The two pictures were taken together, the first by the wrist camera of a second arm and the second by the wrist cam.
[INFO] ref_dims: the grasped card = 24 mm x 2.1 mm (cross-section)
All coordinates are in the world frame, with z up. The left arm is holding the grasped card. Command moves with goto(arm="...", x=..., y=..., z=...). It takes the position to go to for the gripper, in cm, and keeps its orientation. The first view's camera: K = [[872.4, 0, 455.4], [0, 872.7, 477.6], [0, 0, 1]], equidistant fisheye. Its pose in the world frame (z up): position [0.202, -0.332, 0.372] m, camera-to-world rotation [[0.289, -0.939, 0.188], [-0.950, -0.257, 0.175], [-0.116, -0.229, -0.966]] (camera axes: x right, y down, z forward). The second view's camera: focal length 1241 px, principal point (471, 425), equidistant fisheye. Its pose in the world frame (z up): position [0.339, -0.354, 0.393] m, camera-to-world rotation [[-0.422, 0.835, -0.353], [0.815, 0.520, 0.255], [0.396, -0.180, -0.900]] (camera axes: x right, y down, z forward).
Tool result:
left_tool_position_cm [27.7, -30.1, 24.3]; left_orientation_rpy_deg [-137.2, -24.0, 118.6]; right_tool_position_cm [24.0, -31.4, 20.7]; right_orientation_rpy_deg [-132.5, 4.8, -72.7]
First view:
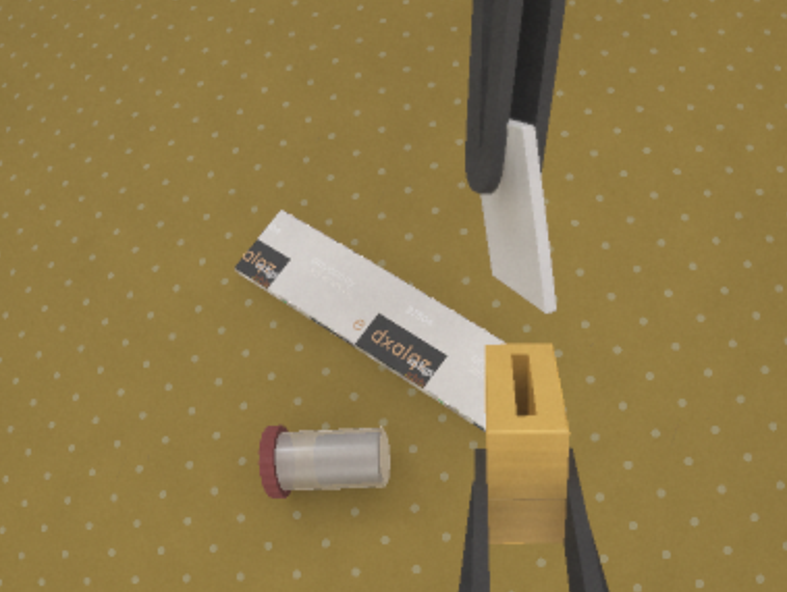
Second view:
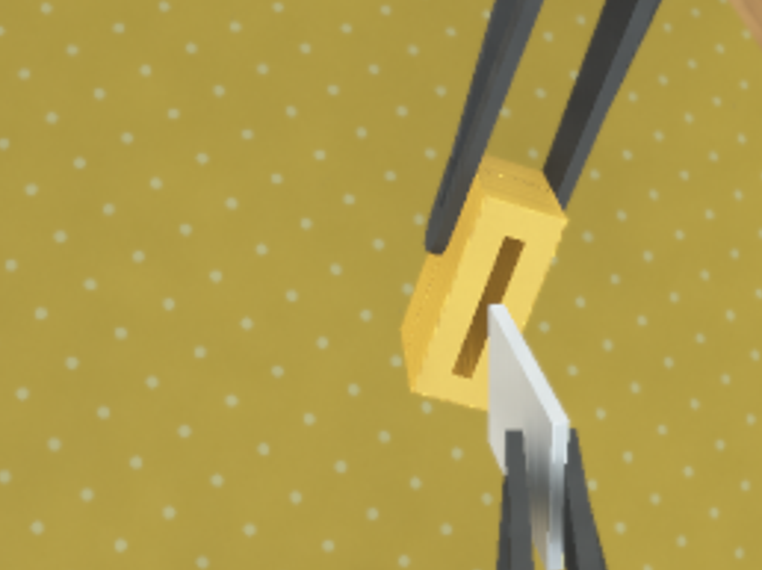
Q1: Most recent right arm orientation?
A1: [-132.5, 4.8, -72.7]
